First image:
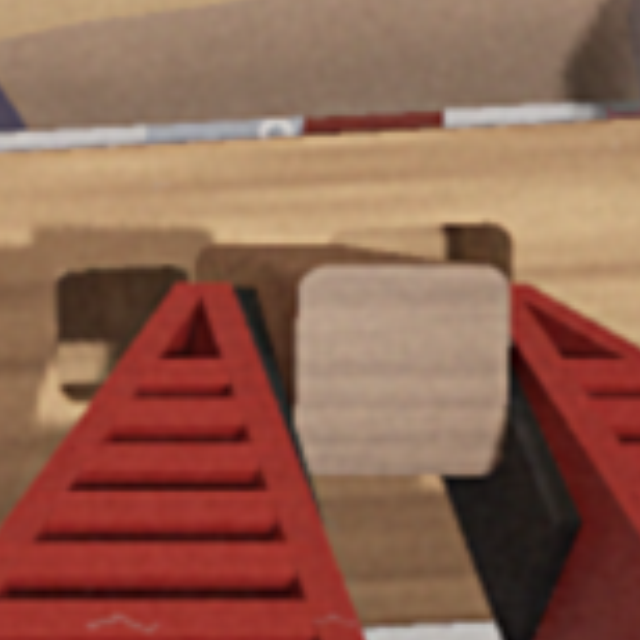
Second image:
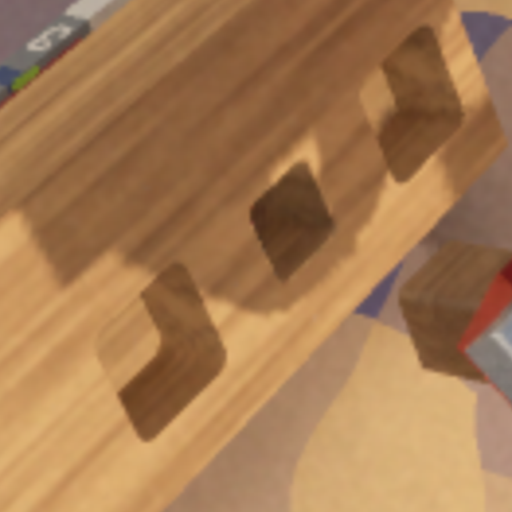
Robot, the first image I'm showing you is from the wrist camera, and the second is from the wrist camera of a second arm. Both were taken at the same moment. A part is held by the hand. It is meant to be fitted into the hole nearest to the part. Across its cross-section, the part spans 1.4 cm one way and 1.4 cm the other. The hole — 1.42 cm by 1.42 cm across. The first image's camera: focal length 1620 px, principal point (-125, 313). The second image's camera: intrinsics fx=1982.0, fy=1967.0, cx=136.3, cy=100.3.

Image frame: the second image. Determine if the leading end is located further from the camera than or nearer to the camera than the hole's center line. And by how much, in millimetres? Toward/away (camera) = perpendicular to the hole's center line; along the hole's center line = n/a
nearer, 2.9 mm
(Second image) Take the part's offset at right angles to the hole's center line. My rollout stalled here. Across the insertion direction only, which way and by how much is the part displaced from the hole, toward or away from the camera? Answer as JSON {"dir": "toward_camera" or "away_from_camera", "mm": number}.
{"dir": "toward_camera", "mm": 2.9}
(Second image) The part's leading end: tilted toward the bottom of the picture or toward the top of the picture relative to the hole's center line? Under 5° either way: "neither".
neither
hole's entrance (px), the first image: (125, 334)
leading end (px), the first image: (274, 323)
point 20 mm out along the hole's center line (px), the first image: (158, 358)
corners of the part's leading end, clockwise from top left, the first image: (195, 243), (357, 243), (353, 403), (192, 403)
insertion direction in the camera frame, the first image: [0.00, -0.10, 0.99]
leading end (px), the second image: (440, 305)
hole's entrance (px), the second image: (294, 220)
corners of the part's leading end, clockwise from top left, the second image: (394, 292), (455, 234), (483, 316), (424, 375)
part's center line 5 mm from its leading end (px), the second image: (468, 310)
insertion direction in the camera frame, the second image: [-0.67, -0.06, 0.74]
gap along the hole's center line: 31.9 mm
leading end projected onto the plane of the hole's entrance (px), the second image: (272, 275)
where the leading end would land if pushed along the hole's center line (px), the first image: (199, 291)
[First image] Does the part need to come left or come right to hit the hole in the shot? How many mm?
Left, 7.8 mm
